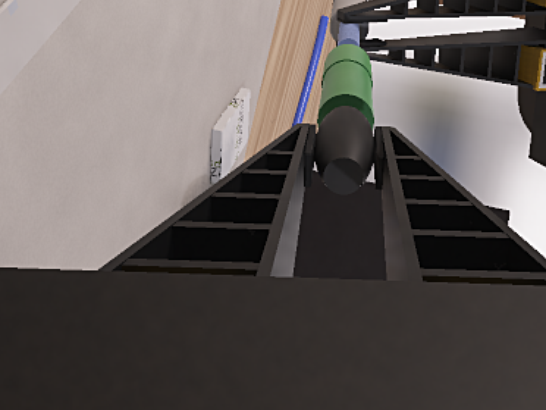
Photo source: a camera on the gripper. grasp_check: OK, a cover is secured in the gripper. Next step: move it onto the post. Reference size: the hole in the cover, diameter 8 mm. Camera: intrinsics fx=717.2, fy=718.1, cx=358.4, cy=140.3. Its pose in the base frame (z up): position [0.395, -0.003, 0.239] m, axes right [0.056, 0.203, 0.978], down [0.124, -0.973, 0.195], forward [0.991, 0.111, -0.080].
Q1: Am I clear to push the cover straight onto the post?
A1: Yes. It's lined up and straight, so guide it straight on.

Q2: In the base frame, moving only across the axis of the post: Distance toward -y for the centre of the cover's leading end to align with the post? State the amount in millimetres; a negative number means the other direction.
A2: 0

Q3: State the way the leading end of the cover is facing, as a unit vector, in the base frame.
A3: [0.89, 0.43, -0.15]

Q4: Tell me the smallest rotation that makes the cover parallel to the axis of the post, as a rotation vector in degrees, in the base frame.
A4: [0, 0, 0]
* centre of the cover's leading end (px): [347, 66]
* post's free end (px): [348, 49]
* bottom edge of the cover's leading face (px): [347, 89]
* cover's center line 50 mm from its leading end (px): [345, 118]
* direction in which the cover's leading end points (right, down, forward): [-0.01, -0.34, 0.94]
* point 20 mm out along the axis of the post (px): [347, 64]

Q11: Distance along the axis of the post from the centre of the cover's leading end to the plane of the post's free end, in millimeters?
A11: Hard to tell when looking along the axis: about 20 to 44 mm. A side view would settle it.
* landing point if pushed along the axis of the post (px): [348, 49]
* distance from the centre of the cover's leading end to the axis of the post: 0 mm
